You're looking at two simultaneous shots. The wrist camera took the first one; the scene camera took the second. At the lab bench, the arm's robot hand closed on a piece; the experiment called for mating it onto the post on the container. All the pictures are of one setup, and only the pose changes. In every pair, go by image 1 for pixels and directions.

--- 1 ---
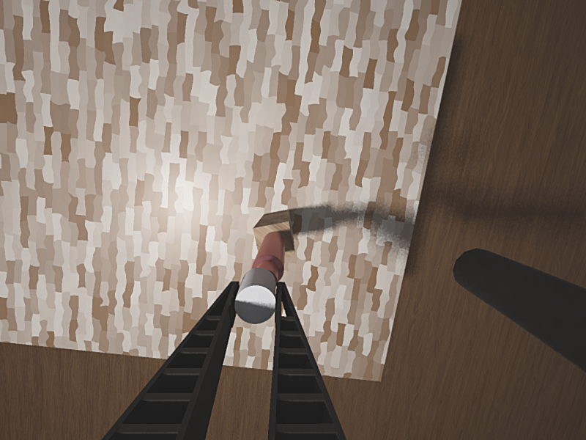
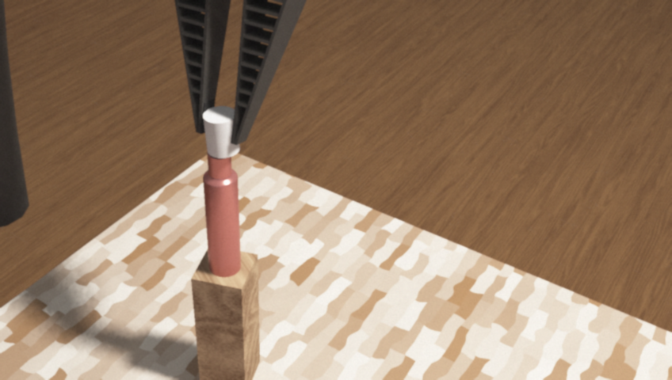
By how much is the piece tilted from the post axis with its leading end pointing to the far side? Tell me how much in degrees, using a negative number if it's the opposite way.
1
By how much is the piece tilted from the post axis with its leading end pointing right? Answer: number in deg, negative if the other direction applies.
-3
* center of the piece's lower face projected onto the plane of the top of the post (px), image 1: (259, 281)
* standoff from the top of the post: 3 mm

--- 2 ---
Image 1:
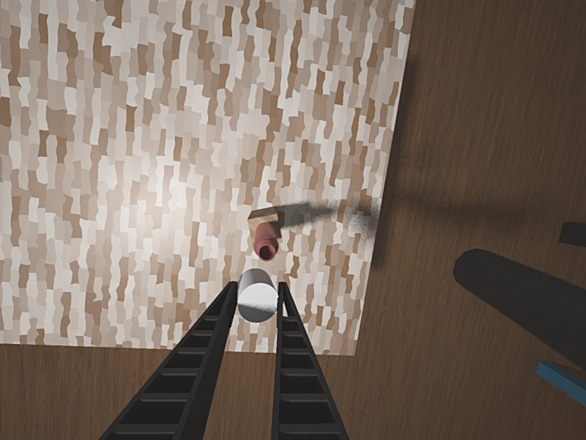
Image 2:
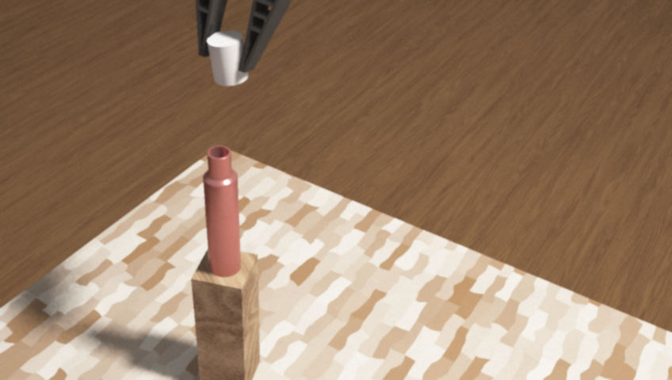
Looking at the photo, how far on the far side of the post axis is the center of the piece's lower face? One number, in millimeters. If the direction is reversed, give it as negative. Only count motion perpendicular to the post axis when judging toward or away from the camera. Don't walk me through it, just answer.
5
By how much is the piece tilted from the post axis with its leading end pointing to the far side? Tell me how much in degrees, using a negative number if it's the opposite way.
2
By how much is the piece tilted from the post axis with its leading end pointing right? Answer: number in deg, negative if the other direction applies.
-6
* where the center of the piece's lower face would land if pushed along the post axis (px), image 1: (256, 258)
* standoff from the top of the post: 58 mm

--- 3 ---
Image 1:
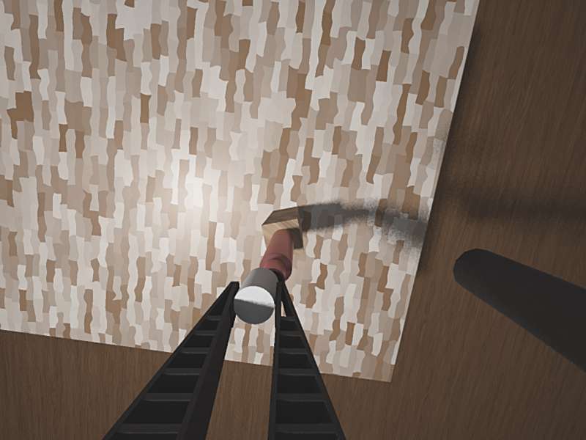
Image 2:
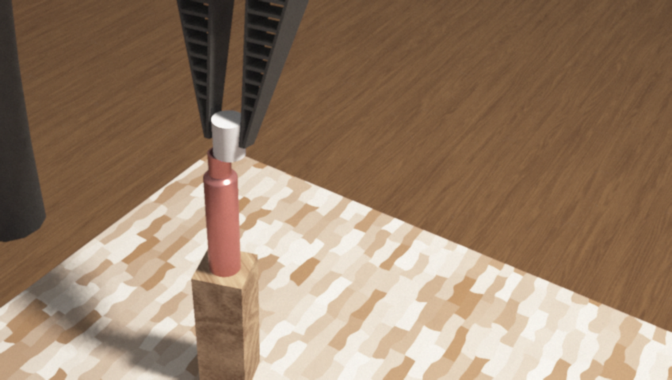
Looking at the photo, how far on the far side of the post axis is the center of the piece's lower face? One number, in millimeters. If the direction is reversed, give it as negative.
4
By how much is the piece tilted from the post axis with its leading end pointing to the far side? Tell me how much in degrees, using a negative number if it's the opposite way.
0
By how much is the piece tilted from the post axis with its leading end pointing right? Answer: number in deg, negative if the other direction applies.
0
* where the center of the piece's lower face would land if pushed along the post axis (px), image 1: (261, 283)
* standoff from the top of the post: 0 mm

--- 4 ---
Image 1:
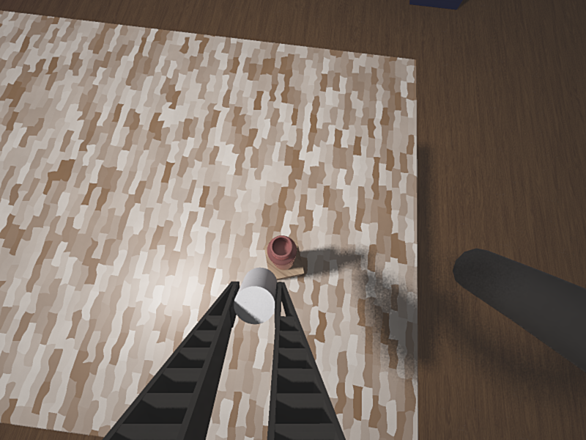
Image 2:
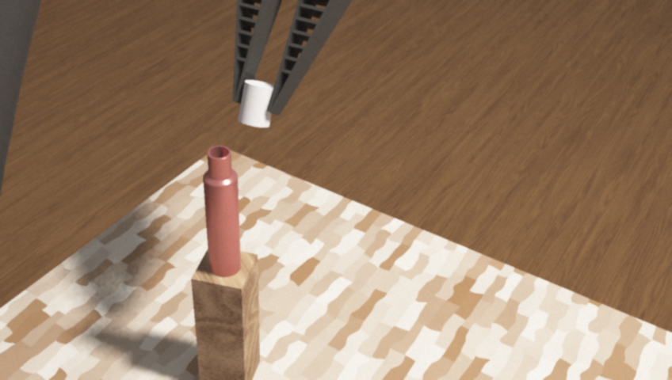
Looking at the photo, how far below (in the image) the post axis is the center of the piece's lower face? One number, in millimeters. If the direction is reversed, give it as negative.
26
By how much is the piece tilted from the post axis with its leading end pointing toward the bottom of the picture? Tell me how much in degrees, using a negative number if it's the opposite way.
-24
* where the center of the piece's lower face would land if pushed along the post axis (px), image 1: (262, 283)
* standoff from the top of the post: 13 mm

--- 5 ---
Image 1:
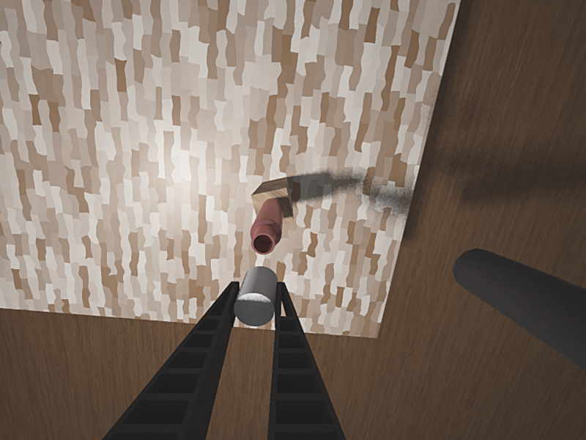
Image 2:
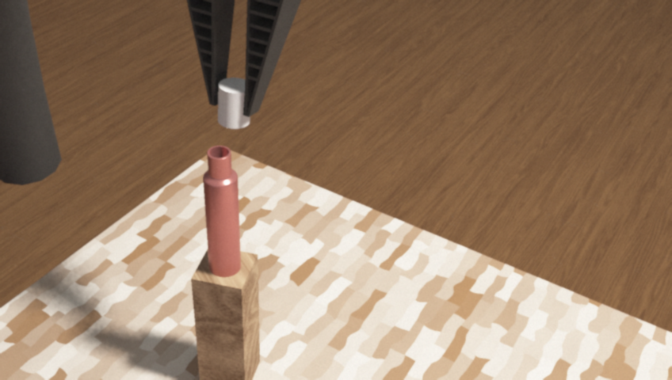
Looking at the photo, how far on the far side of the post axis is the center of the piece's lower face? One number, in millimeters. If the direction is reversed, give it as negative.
19
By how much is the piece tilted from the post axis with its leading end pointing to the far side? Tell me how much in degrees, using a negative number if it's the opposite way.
-4
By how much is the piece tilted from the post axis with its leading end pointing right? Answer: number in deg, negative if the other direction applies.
1
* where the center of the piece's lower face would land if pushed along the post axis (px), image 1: (263, 270)
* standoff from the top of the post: 14 mm
